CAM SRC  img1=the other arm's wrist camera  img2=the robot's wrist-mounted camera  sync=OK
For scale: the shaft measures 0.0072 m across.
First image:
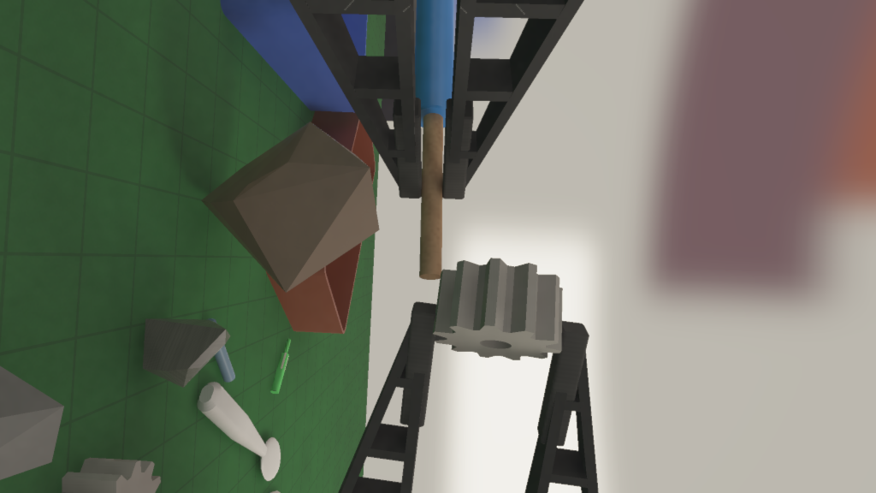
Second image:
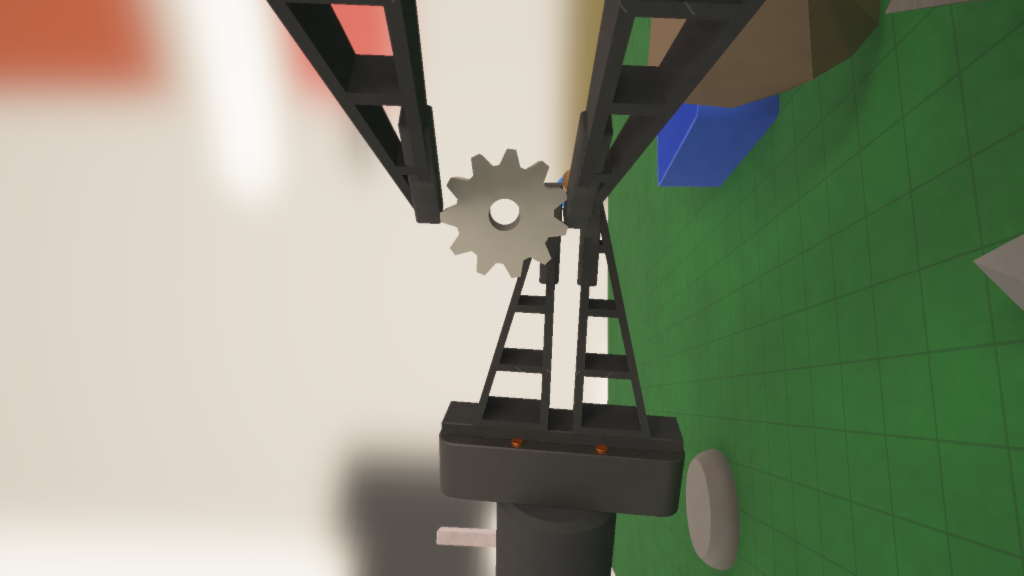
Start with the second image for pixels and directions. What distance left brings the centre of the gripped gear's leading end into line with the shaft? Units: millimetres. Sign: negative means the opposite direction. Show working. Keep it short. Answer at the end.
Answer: Leading end at (504, 210), shaft at (573, 180)
Gap along the axis ≈ 4.4 mm
Pushed straight on, it lands at (506, 210)
Its miss has a component of 67.0 px left
Scale that way ≈ 3.16 px/mm
Offset = 67.0 / 3.16 = 21.2 mm
Answer: -21.2
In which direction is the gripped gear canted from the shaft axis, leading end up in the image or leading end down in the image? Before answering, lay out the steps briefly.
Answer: Leading end at (504, 210)
10 mm back along its center line: (504, 212)
If it were straight, that would be at (500, 209)
The difference has a component of 3.4 px down in the image
At about 3.43 px/mm, that's 3.4 / 3.43 = 1.0 mm
Its back end leans asin(1.0 / 10) = 6° that way, so its leading end points up in the image
Answer: up
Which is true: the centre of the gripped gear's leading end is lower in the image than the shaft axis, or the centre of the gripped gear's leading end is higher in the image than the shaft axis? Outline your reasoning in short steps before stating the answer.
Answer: Leading end at (504, 210), shaft at (573, 180)
Gap along the axis ≈ 4.4 mm
Pushed straight on, it lands at (506, 210)
Its miss has a component of 29.6 px down in the image
Scale that way ≈ 3.2 px/mm
Offset = 29.6 / 3.2 = 9.2 mm
Answer: lower
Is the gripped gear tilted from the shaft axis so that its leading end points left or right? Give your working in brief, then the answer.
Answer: Leading end at (504, 210)
10 mm back along its center line: (504, 212)
If it were straight, that would be at (500, 209)
The difference has a component of 3.9 px right
At about 3.38 px/mm, that's 3.9 / 3.38 = 1.2 mm
Its back end leans asin(1.2 / 10) = 7° that way, so its leading end points left
Answer: left
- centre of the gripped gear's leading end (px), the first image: (500, 283)
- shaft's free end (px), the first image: (430, 276)
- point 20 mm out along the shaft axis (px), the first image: (429, 339)
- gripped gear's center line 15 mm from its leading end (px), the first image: (496, 332)
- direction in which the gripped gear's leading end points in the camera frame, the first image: [0.13, -0.90, 0.42]
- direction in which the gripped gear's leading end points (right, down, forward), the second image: [-0.01, -0.21, 0.98]
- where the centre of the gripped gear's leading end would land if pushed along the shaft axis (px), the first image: (499, 268)
